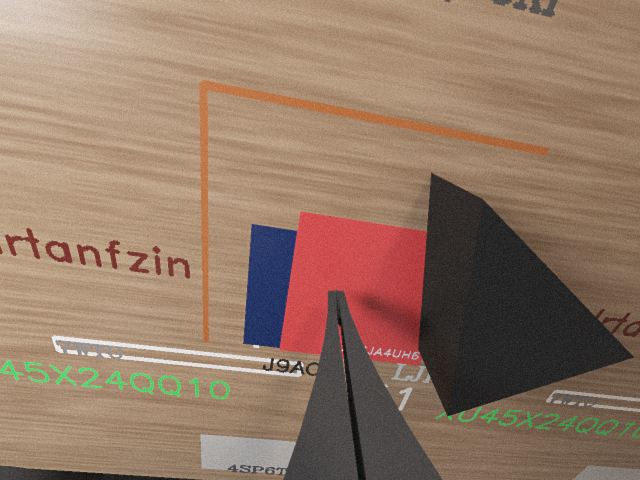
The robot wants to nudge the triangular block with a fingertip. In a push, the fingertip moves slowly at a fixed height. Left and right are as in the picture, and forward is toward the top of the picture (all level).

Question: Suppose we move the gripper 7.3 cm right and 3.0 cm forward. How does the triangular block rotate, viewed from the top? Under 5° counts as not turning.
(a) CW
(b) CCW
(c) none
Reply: a

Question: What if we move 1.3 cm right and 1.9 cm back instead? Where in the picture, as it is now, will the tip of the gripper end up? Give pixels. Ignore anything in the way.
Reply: [360, 323]

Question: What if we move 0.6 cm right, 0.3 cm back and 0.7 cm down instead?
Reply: [346, 288]

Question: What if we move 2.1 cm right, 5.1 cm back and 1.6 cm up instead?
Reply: [377, 394]
